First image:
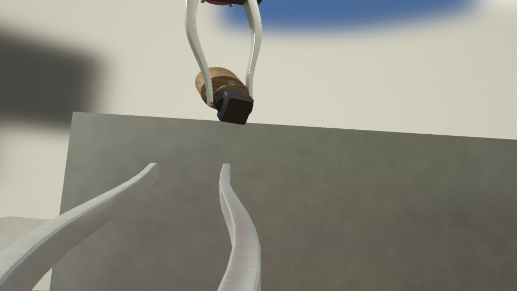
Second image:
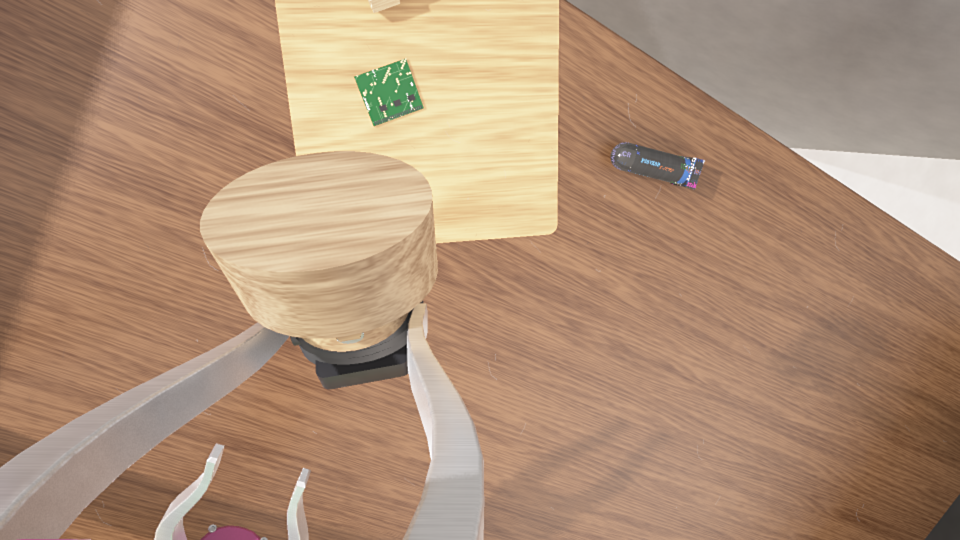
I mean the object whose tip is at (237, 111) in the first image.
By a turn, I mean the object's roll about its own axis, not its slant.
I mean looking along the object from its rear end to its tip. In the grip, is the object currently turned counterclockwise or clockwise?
counterclockwise
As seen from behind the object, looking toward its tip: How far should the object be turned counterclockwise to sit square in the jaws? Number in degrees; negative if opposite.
-11.9
